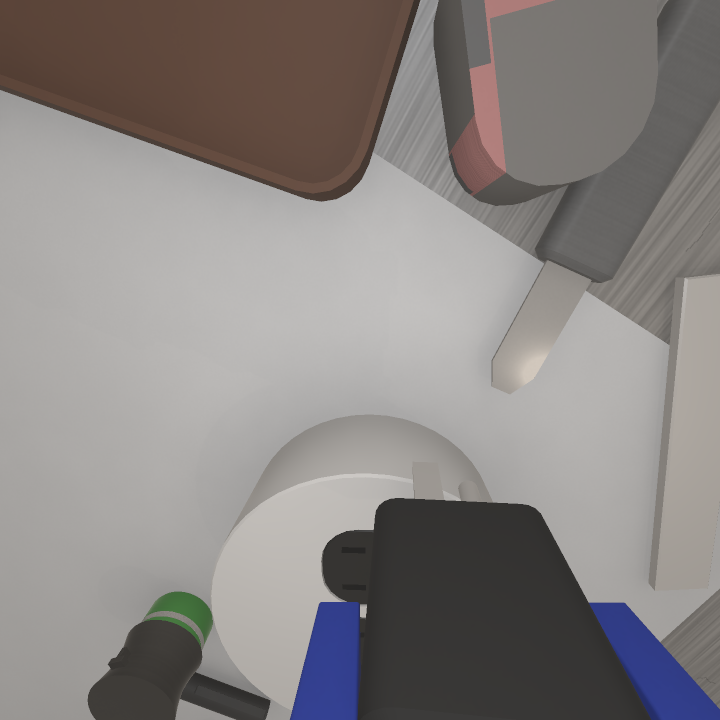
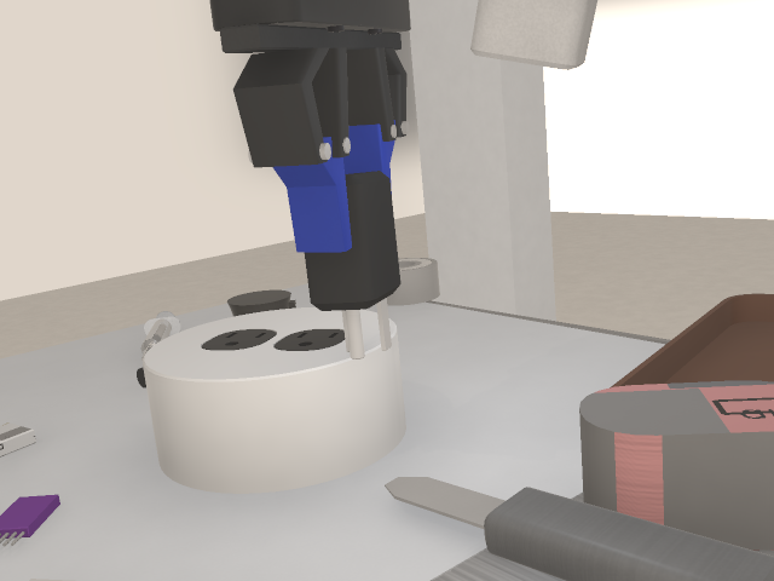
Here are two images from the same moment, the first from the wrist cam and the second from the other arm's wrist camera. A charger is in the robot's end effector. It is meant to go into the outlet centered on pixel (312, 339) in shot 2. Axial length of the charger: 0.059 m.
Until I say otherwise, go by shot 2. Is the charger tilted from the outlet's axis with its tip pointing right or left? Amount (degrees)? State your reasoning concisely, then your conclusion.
Tip at (364, 353)
30 mm back along its center line: (353, 265)
If it were straight, that would be at (354, 265)
The difference has a component of 0.7 px left
At about 3.05 px/mm, that's 0.7 / 3.05 = 0.2 mm
Its back end leans asin(0.2 / 30) = 0° that way
Final answer: 0°

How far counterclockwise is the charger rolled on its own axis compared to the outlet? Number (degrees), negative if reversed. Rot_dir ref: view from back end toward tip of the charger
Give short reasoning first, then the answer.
Across its tip, its midline runs from (344, 353) to (384, 353)
Matched to the outlet, that would run from (344, 353) to (384, 353)
So it's rolled about 0°
Final answer: 0

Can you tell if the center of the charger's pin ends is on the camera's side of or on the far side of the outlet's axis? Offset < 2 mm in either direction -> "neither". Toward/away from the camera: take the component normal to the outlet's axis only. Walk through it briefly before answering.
Shot 2: tip at (364, 353), outlet at (312, 339)
Shot 1: tip at (444, 486), outlet at (371, 569)
Let g be the gap along the axis, d the offset away from shot 2's camera, and s the offset to the right in shot 2
s ≈ 17.5 mm
In shot 2 it looks -6.9 mm out along the axis: 0.97 g + 0.26 d - 0.01 s = -6.9
In shot 1 it looks 18.0 mm across the axis (right is positive): -0.9 d - 0.43 s = 18.0
Solving: g = 0.7 mm, d = -28.4 mm
Final answer: camera's side

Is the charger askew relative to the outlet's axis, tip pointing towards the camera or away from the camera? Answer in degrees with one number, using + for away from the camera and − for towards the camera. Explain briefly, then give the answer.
If it were straight, the charger would be seen about 73° from end-on
It's seen about 77° from end-on
Its back end leans 77 - 73 = 4° away from the camera, so its tip points towards the camera
Final answer: -4

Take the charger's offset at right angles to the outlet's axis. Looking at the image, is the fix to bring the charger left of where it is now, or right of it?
The fix is to bring it left.

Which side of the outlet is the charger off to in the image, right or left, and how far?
Right, 17.5 mm
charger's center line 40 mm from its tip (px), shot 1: (473, 641)
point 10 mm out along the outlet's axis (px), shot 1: (371, 600)
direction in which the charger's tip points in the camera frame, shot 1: [0.10, -0.28, 0.95]
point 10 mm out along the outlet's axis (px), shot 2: (308, 312)
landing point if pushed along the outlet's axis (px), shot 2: (364, 355)
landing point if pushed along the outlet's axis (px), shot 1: (443, 484)

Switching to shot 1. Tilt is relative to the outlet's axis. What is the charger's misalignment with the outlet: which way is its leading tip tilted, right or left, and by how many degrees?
Right, 3 degrees

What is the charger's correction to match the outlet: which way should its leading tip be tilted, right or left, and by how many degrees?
Left, 3 degrees

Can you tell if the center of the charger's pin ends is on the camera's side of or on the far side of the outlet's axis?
camera's side
